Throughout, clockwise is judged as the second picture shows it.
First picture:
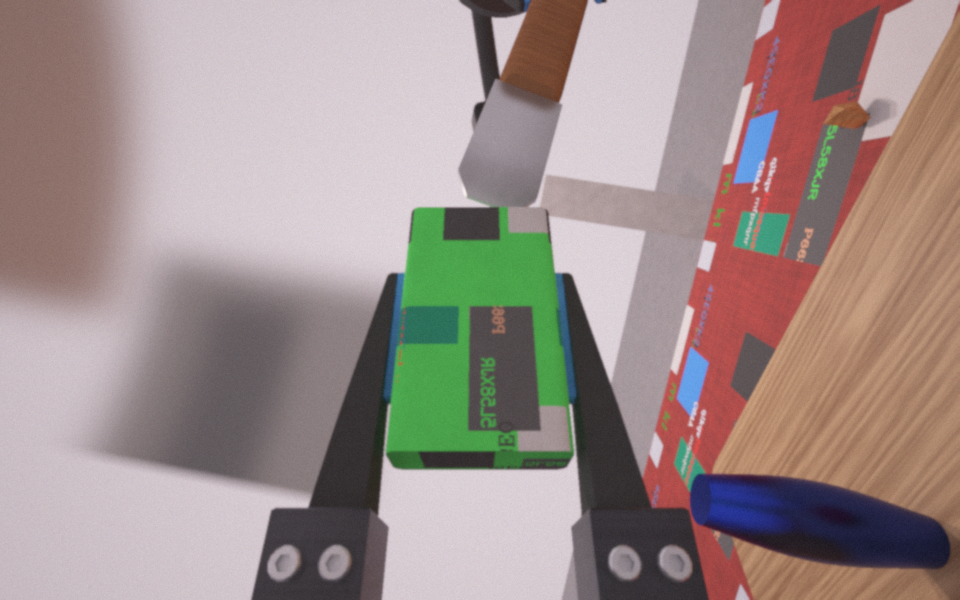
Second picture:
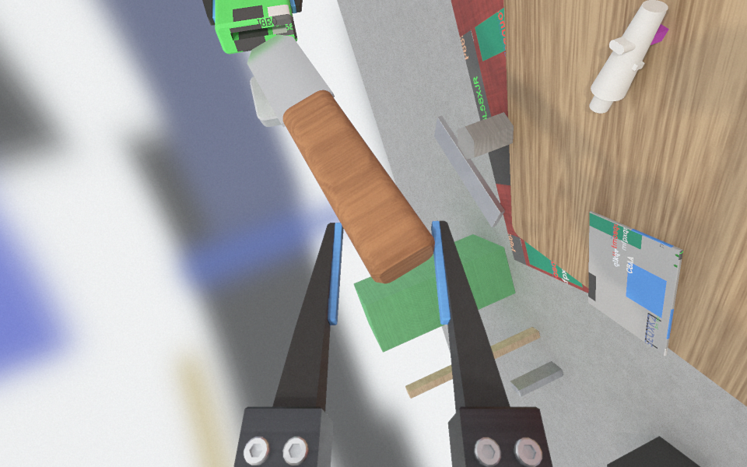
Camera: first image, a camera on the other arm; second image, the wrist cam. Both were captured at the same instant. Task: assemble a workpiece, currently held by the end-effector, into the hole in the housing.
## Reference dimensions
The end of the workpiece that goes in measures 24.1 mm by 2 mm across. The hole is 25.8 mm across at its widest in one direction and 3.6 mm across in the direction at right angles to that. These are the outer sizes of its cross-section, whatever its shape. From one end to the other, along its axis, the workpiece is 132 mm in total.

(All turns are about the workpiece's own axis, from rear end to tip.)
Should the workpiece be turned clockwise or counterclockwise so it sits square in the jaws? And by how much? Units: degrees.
13° clockwise
